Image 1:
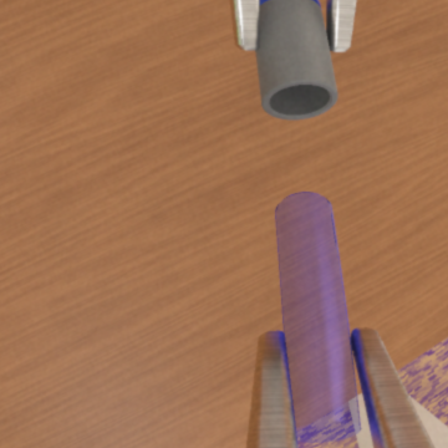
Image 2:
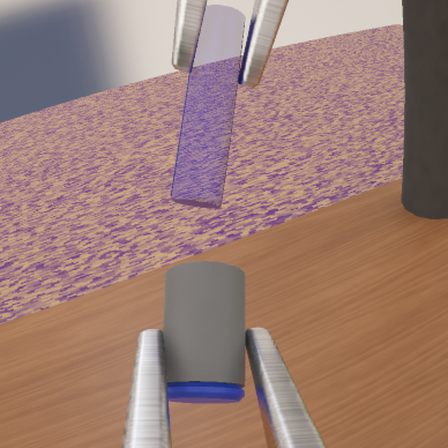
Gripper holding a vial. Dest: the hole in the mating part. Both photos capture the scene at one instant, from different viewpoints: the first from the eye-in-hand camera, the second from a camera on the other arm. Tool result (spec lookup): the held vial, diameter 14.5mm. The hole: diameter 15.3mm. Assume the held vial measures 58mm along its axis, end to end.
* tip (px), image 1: x=303, y=208
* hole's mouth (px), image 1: x=300, y=102
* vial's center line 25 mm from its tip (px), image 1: x=312, y=294
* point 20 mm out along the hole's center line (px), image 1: x=310, y=175
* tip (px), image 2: x=195, y=203
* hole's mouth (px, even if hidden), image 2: x=205, y=273
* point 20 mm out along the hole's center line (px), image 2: x=205, y=198
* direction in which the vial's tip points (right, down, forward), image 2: [-0.16, 0.99, -0.02]
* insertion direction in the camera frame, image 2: [-0.06, 0.94, -0.34]
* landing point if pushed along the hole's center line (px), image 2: x=194, y=287
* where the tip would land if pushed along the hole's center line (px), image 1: x=292, y=125

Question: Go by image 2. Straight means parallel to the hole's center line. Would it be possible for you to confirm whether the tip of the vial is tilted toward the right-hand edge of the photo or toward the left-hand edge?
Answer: It is tilted toward the left-hand edge.

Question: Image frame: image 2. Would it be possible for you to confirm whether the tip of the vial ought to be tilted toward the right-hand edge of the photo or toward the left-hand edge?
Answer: It ought to be tilted toward the right-hand edge.

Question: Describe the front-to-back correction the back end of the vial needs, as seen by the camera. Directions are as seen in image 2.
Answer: Leaning away from the camera

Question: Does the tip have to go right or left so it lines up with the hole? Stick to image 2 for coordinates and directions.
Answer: right

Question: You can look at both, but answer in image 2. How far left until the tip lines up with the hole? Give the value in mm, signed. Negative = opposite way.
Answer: -2.7

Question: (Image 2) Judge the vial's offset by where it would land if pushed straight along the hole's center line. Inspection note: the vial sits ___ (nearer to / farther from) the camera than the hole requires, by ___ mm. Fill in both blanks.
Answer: Farther from, 11.6 mm

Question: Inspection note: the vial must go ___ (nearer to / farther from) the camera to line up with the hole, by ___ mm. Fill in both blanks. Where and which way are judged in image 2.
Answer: Nearer to, 11.6 mm

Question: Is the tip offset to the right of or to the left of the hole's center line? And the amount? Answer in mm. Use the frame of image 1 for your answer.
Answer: 2.7 mm left
